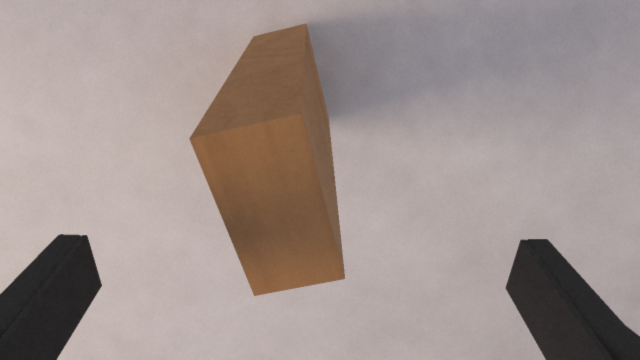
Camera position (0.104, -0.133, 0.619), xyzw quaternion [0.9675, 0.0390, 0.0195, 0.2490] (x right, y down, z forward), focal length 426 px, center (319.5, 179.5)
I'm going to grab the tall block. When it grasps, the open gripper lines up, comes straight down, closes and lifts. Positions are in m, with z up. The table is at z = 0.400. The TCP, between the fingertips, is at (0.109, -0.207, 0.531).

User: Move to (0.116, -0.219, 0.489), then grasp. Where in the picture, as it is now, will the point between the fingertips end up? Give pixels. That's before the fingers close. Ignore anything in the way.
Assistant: (323, 214)

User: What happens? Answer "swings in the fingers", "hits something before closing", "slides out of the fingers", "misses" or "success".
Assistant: success
